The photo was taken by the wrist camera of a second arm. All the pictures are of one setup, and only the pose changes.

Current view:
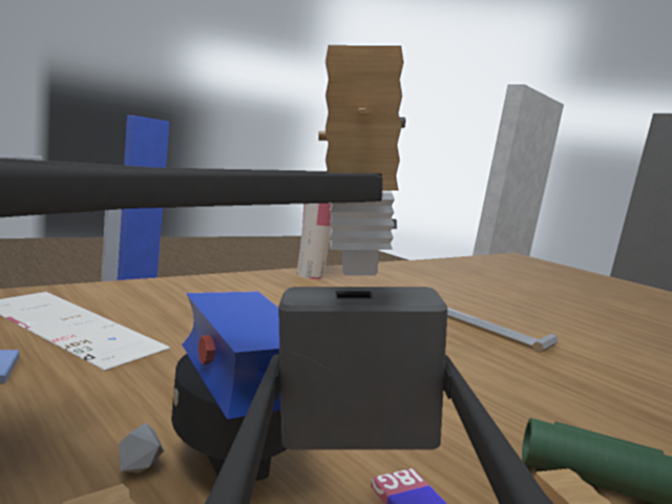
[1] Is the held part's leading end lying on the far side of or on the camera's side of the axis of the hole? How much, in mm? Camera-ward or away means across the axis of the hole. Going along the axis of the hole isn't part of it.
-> Camera's side, 4.2 mm

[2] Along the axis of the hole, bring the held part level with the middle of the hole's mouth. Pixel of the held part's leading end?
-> [359, 299]

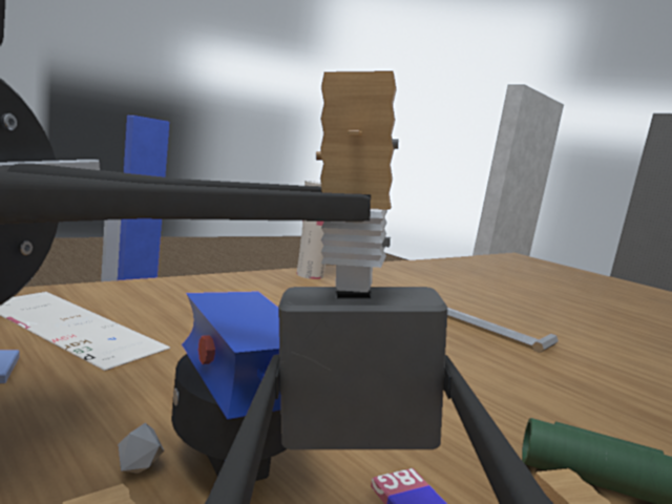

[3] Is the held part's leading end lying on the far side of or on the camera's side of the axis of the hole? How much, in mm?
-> Camera's side, 1.8 mm

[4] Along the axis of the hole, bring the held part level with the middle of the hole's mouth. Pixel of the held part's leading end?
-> [353, 296]

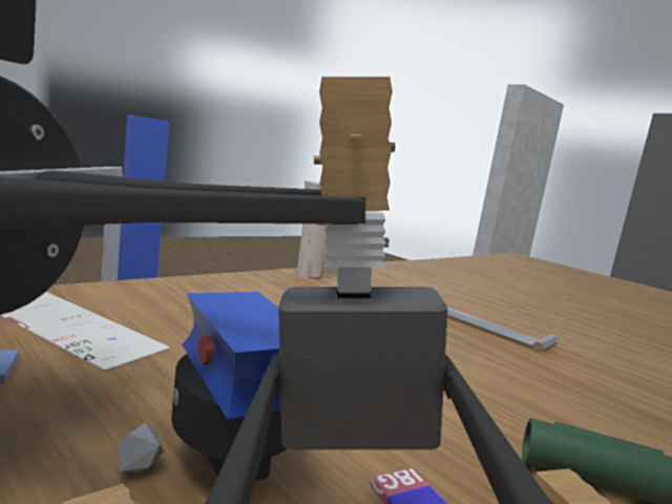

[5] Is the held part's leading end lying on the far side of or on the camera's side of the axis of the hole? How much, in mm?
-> 0.0 mm

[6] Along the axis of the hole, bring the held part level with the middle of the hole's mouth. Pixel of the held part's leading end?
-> [353, 294]
